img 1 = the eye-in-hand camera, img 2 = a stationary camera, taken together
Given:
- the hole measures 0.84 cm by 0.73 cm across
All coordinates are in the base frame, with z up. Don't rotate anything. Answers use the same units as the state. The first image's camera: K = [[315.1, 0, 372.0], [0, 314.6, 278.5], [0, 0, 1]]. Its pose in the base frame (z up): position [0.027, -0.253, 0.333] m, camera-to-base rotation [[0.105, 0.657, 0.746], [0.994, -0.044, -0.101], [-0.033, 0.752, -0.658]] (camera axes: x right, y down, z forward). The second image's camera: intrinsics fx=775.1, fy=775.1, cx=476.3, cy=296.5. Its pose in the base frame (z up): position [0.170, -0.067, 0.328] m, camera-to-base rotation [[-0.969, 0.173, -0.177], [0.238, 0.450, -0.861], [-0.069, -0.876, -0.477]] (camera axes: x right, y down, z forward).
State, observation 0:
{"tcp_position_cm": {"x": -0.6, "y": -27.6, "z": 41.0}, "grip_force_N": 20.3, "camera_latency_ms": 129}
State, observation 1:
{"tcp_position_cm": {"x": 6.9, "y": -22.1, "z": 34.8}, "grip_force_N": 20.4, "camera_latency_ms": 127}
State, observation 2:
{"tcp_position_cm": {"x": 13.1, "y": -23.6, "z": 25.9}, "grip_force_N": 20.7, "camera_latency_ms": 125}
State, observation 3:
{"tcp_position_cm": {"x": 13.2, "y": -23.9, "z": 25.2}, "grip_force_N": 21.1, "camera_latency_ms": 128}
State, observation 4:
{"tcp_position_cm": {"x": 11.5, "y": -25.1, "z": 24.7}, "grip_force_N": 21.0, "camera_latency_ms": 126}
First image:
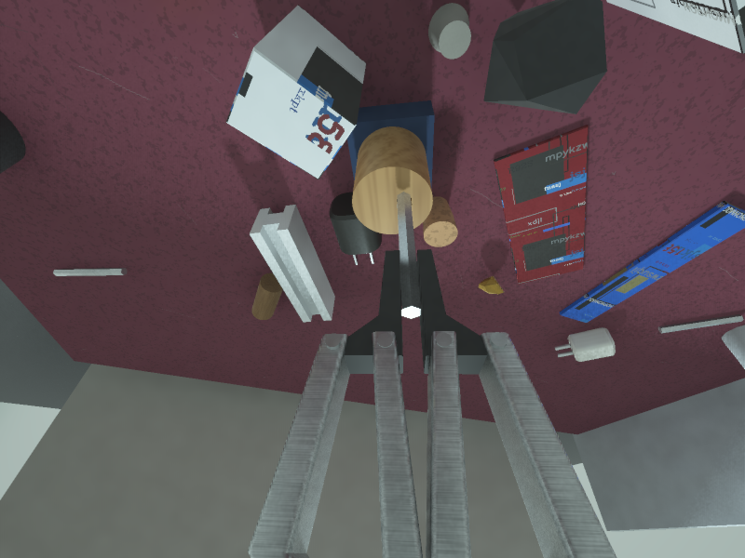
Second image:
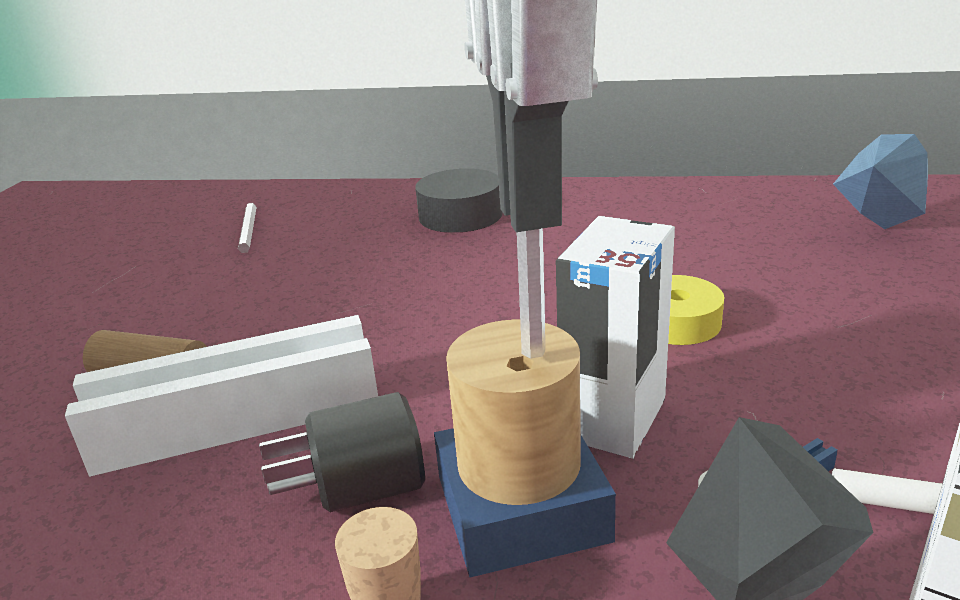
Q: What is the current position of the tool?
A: {"x": 11.5, "y": -25.1, "z": 24.7}
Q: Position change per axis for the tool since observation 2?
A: {"x": -1.6, "y": -1.5, "z": -1.2}
